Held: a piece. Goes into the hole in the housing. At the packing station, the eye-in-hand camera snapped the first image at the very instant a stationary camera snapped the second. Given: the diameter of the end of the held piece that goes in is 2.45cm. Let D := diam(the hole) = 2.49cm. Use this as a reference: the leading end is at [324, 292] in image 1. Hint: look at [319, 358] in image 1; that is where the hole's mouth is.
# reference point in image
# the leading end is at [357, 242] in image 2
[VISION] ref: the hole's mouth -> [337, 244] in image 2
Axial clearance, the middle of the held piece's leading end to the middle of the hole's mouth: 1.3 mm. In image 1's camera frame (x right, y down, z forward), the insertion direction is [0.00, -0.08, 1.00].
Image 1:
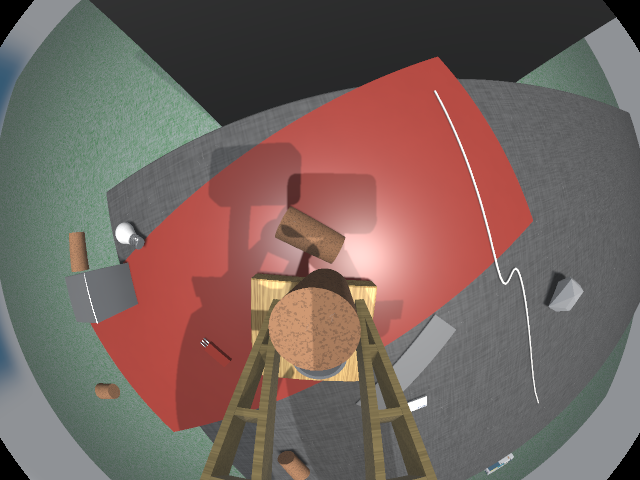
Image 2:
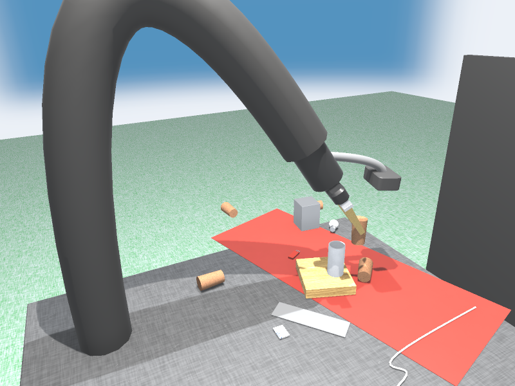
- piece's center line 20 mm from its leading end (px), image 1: [321, 305]
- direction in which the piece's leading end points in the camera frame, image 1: [0.09, -0.04, 0.99]
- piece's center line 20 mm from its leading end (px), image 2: [358, 232]
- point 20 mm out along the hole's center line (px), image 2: [337, 234]
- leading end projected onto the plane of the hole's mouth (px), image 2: [357, 243]
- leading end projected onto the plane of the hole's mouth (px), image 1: [324, 291]
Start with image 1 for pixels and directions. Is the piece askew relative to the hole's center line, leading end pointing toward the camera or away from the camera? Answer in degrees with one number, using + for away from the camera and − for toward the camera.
2
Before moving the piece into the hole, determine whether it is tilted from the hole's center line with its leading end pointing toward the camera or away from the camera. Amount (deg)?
2° away
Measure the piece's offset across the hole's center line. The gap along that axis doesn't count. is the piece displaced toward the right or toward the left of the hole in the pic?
toward the right
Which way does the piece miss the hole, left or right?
right
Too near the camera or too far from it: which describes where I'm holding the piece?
Too near the camera.
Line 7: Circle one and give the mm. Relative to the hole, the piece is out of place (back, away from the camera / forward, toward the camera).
Forward, toward the camera, 37.0 mm
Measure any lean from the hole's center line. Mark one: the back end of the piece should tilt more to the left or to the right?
right
